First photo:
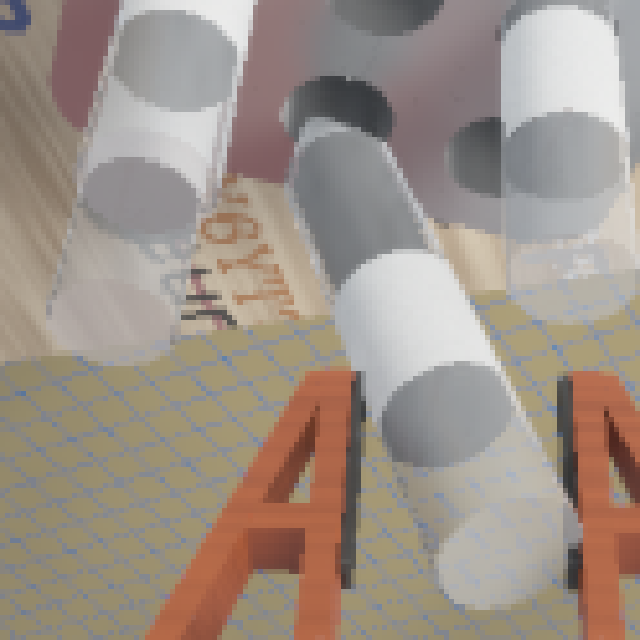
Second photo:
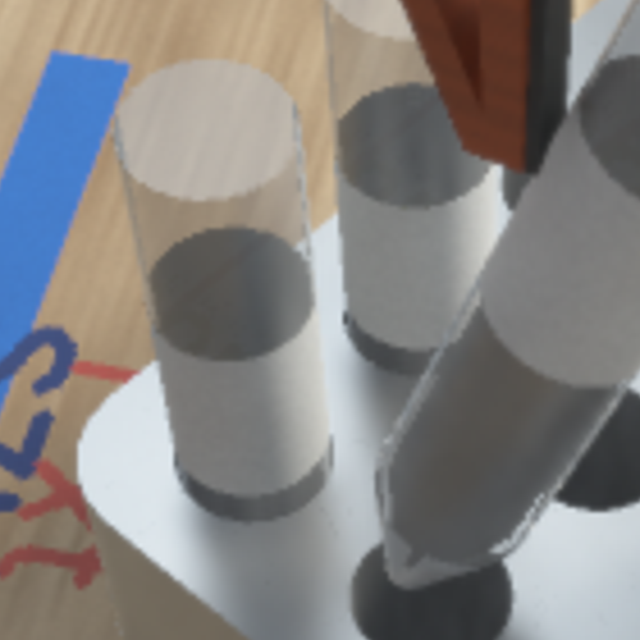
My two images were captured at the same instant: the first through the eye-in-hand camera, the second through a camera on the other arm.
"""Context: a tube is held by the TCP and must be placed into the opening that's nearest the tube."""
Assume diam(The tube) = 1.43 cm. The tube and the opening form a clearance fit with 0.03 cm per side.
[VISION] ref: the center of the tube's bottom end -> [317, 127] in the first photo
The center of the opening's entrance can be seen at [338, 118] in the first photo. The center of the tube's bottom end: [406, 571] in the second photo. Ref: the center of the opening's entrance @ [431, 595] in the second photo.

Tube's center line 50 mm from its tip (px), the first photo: [424, 364]
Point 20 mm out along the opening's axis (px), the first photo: [327, 223]
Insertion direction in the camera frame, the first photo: [0.01, -0.69, 0.73]
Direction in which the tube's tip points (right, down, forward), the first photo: [-0.30, -0.54, 0.79]
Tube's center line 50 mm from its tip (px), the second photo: [626, 214]
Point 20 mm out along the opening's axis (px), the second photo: [427, 467]
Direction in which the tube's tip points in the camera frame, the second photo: [-0.36, 0.45, 0.82]
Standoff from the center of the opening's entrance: 2.0 mm
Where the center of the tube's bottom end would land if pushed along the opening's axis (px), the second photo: [406, 583]
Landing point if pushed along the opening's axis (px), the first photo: [319, 117]
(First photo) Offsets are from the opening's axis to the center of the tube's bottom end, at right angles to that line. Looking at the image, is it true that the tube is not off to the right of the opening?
Yes
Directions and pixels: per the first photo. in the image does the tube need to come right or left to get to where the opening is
right
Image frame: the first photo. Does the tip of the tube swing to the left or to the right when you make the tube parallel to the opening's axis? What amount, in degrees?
Right, 16°
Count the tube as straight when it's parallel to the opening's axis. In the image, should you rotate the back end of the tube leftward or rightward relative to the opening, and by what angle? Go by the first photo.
Leftward, 16°
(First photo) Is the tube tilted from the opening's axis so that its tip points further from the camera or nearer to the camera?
Further
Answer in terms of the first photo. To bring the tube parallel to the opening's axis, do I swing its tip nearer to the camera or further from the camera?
Nearer
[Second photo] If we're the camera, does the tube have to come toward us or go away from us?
toward us
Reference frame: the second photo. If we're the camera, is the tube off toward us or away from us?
away from us
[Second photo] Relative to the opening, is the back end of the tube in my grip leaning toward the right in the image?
Yes
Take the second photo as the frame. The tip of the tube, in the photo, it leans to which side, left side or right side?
left
